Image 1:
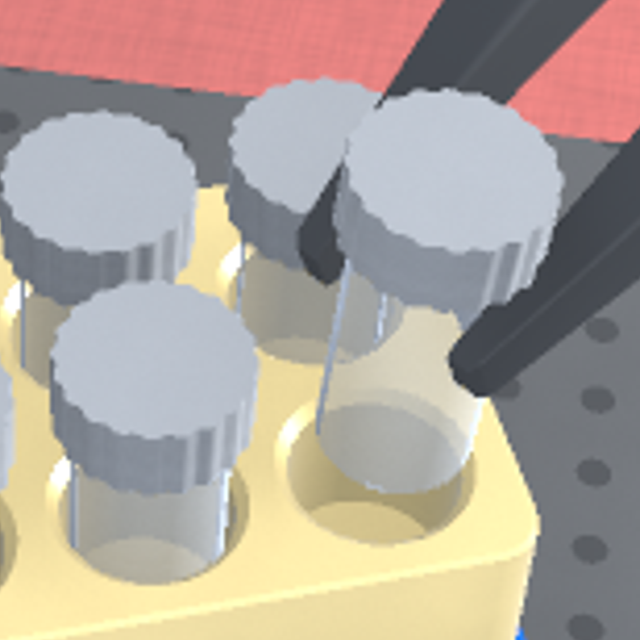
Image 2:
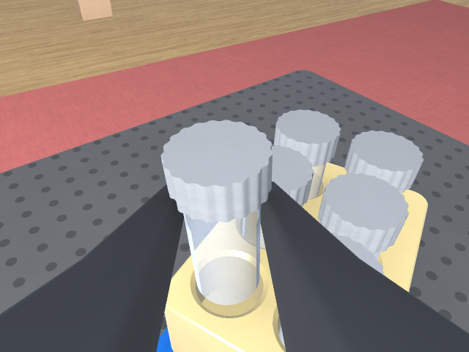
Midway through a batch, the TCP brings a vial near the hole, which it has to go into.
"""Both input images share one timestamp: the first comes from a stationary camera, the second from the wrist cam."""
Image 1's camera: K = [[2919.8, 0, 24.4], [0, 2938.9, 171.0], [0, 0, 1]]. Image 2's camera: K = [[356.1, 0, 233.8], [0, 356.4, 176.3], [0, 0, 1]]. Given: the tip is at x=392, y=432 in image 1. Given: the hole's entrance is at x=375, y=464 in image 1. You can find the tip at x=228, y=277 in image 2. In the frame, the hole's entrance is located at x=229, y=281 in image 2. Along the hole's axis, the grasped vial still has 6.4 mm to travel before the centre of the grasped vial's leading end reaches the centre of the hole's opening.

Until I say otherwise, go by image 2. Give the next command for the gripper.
Swing the vial's tail end 4 degrees right, pivoting on its tip. Move the vial 2.4 mm away from the camera. Then slide it straight in.
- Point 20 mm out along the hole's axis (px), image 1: x=386, y=380
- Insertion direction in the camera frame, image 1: [0.00, 0.70, 0.72]
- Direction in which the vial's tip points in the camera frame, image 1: [-0.05, 0.66, 0.75]
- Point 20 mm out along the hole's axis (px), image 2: x=230, y=250
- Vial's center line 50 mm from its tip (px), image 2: x=219, y=180
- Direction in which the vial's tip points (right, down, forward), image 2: [0.04, 0.76, 0.65]
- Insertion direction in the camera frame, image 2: [-0.02, 0.76, 0.65]
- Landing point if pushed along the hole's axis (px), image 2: x=227, y=286
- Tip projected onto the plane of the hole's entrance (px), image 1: x=389, y=458
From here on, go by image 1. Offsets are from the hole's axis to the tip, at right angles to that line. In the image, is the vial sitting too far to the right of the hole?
Yes
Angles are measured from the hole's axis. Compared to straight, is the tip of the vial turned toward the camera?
No
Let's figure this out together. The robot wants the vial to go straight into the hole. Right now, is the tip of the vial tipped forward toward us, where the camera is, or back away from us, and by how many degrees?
Back away from us, 2 degrees.
